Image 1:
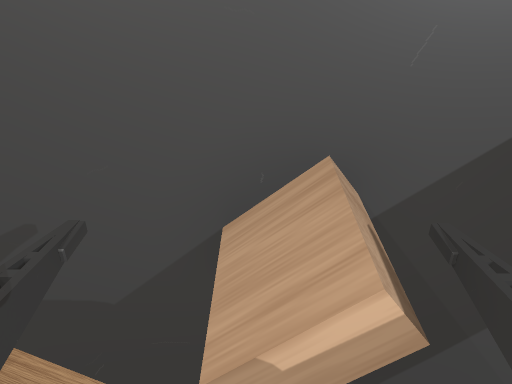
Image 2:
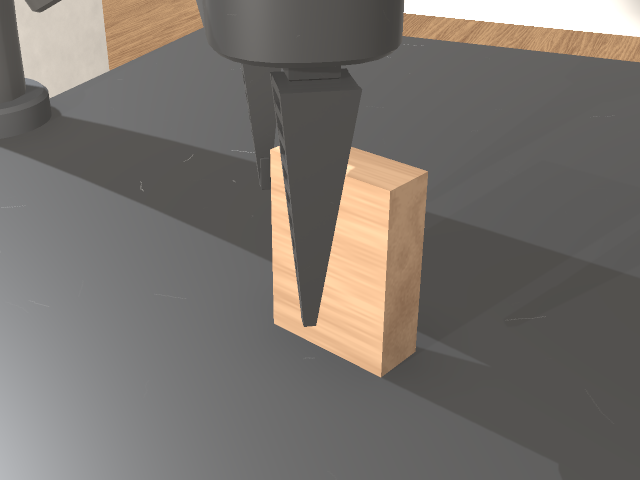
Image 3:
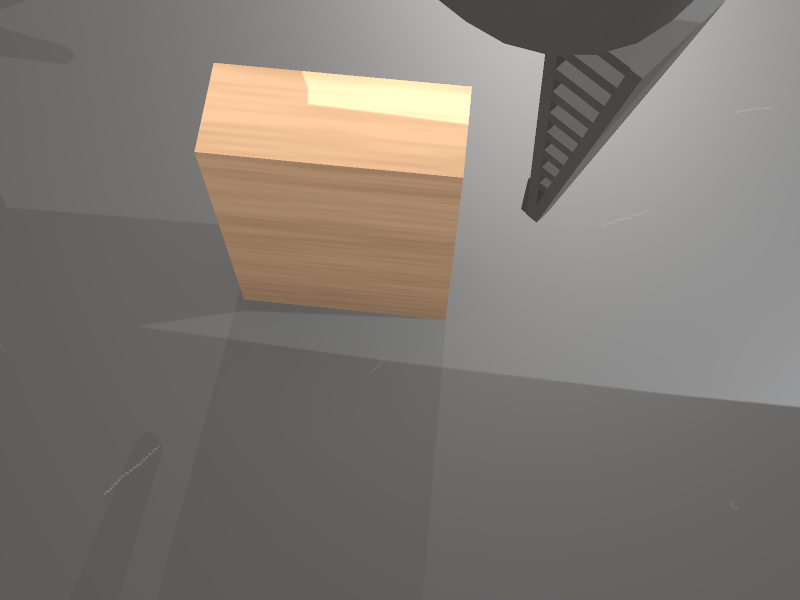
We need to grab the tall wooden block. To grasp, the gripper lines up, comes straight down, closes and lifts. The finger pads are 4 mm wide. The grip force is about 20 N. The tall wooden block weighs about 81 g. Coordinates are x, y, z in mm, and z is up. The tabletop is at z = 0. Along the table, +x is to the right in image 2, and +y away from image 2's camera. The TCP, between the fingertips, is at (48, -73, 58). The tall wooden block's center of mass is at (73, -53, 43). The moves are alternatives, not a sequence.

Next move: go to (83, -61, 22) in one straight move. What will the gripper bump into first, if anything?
Nothing

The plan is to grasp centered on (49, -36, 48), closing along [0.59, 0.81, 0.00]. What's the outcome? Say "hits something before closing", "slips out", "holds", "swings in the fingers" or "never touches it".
holds

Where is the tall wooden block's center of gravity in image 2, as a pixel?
(344, 253)

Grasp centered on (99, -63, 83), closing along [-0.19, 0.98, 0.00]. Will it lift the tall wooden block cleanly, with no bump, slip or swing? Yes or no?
No

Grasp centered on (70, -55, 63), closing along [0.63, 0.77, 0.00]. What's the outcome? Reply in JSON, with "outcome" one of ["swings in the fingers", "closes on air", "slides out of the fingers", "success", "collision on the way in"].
{"outcome": "success"}

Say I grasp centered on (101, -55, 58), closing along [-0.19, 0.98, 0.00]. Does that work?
No.

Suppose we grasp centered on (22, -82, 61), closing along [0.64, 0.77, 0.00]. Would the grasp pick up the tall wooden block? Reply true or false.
false

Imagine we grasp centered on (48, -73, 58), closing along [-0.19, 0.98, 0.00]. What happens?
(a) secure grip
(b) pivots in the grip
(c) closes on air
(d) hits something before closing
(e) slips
e

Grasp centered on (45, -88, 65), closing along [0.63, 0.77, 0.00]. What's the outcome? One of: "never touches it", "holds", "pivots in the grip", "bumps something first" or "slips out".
bumps something first

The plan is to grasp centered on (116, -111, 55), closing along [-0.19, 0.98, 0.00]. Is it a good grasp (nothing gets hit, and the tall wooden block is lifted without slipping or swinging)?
No.
